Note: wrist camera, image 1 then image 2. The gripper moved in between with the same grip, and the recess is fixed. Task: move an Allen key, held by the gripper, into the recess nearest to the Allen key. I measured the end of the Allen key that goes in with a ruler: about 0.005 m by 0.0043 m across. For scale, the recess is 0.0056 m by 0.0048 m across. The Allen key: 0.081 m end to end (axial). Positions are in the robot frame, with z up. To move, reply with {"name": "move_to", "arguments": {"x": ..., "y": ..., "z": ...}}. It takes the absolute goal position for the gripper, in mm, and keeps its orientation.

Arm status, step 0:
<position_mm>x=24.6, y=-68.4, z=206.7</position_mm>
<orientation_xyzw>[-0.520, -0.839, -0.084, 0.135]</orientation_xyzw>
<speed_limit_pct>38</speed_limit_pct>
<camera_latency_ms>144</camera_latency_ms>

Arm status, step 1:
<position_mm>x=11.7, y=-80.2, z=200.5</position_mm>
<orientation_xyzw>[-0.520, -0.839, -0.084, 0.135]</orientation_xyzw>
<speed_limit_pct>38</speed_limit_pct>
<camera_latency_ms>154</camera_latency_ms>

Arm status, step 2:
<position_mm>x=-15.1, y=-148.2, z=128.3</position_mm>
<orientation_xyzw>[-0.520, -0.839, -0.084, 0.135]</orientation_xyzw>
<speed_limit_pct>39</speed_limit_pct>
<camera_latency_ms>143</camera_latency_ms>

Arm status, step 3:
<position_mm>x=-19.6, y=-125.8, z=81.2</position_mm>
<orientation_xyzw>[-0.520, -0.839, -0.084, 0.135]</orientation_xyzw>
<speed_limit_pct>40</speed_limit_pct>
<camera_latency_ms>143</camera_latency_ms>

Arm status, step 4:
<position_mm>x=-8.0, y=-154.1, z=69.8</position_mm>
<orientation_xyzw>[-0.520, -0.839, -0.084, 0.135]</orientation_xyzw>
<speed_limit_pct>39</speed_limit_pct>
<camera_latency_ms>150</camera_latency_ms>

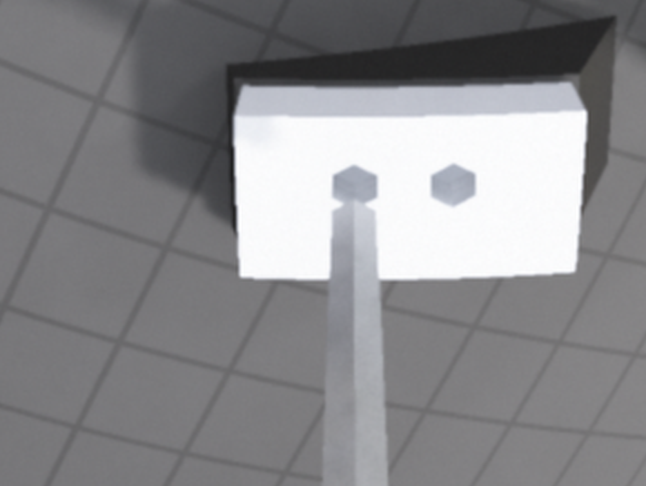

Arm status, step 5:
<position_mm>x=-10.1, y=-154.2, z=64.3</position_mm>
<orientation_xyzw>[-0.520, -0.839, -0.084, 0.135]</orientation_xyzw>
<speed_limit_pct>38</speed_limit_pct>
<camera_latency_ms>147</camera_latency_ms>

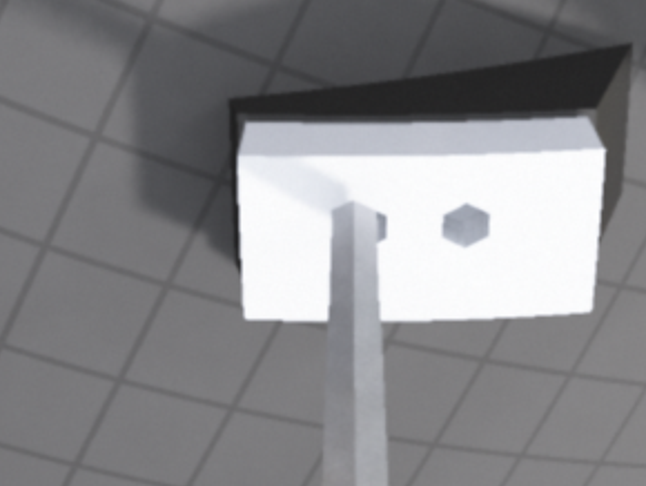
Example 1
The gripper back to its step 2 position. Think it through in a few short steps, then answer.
Now at x=-10.1, y=-154.2, z=64.3
Move by x=-5.0, y=6.0, z=64.0
x: -10.1 - 5.0 = -15.1
y: -154.2 + 6.0 = -148.2
z: 64.3 + 64.0 = 128.3
Answer: {"name": "move_to", "arguments": {"x": -15.1, "y": -148.2, "z": 128.3}}
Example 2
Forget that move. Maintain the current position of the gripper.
{"name": "move_to", "arguments": {"x": -10.1, "y": -154.2, "z": 64.3}}
